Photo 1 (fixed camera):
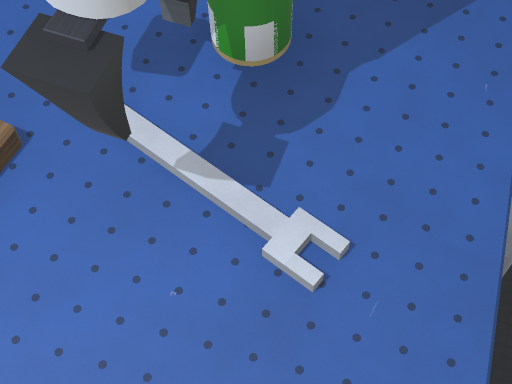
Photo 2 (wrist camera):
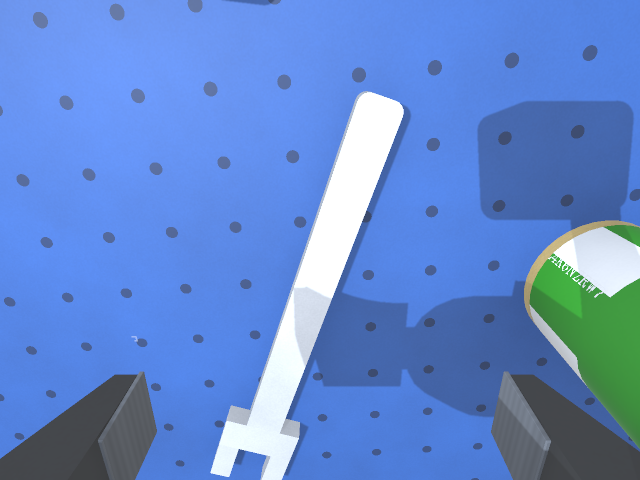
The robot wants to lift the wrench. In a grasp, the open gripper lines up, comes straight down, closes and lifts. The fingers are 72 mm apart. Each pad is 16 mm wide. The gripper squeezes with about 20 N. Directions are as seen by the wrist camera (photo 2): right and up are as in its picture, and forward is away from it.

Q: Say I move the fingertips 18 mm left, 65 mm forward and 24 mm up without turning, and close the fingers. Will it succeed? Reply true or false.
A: true

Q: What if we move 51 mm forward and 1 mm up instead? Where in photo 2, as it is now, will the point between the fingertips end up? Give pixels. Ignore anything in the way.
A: [322, 339]

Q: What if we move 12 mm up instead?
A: [323, 343]

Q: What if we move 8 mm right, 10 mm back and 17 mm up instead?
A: [368, 333]
